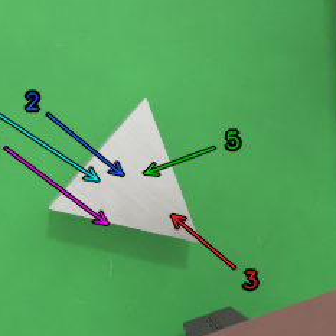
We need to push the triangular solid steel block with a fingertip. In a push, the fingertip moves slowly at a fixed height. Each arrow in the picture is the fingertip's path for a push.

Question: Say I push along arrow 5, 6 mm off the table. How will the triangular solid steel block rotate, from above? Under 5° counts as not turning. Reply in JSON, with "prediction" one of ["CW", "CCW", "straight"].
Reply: {"prediction": "straight"}
